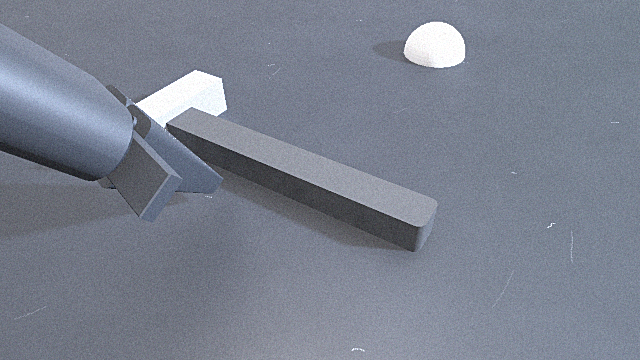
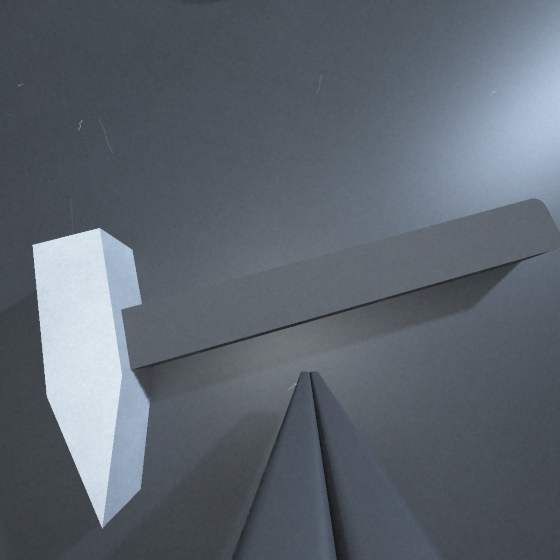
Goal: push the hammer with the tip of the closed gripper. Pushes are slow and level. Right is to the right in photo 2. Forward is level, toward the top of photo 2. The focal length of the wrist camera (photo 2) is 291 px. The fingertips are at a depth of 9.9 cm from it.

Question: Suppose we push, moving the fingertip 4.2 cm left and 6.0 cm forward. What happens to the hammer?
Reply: It slides, and turns counterclockwise by about 50° (seen from above).
